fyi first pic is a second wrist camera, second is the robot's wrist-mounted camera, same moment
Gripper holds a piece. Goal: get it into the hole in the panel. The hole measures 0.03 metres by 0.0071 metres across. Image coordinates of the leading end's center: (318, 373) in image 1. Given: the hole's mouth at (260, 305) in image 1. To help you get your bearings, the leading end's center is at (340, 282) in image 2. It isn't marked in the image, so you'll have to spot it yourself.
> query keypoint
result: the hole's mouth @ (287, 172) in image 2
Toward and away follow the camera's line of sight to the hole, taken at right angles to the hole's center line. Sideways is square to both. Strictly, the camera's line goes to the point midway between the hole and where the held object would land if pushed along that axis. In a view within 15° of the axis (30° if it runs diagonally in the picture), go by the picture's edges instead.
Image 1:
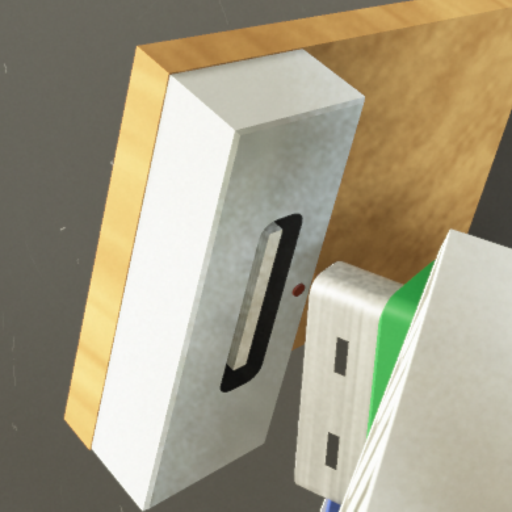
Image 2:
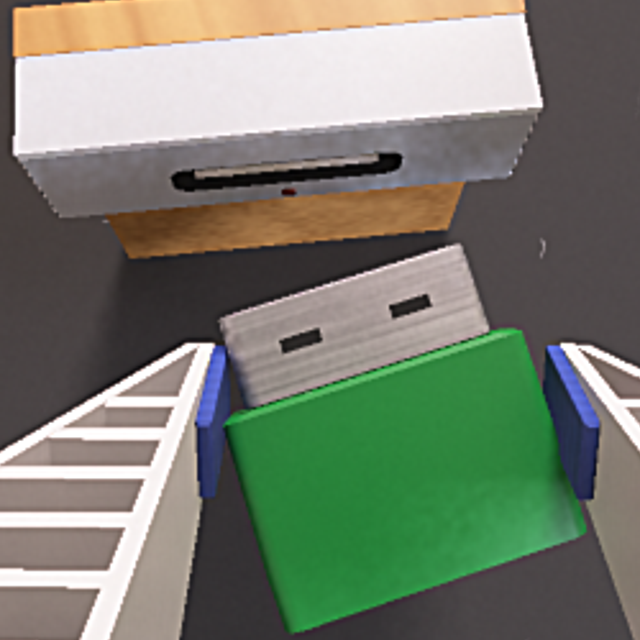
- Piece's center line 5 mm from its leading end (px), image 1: (352, 388)
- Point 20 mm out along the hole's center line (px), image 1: (357, 399)
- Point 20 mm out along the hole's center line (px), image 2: (301, 321)
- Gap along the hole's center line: 17 mm
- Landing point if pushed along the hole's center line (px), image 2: (325, 150)
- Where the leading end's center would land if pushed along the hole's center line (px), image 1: (233, 290)
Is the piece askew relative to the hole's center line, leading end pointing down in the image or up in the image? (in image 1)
Down
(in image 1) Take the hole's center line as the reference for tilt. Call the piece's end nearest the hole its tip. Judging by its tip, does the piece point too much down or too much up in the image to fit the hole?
down
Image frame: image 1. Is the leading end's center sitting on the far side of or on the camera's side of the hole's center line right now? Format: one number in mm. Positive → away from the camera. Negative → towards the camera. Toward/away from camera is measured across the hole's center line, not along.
-7
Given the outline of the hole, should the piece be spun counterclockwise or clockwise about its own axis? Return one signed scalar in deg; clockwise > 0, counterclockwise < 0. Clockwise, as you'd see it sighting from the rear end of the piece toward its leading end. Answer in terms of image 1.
0
